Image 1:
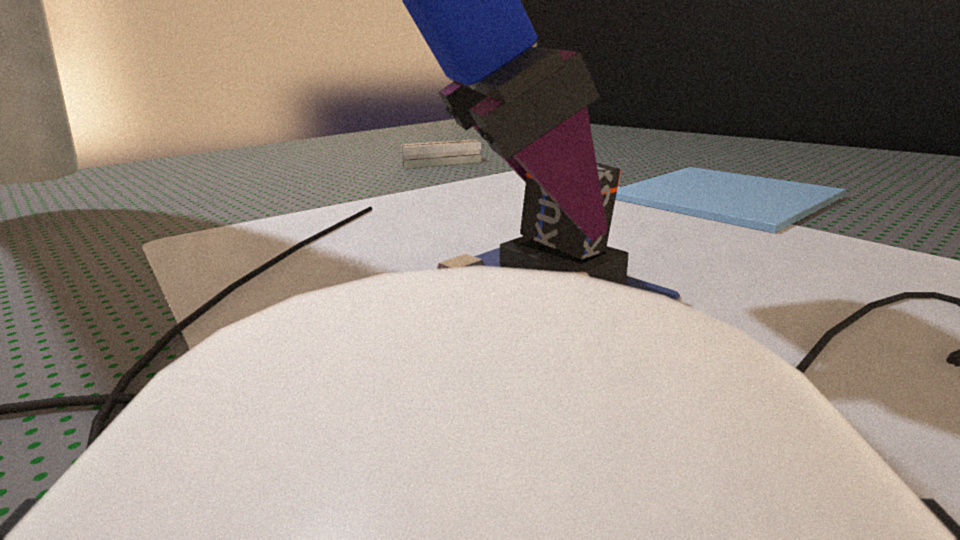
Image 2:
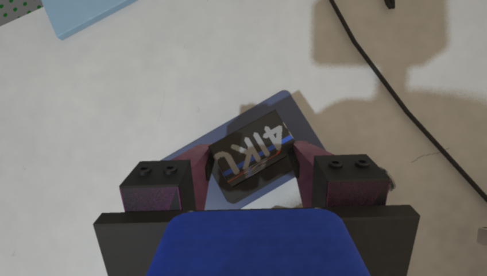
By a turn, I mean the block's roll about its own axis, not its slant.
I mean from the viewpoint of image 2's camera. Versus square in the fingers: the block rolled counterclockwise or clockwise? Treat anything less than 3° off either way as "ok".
Counterclockwise
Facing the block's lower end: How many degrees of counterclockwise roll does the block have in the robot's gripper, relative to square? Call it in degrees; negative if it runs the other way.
-28
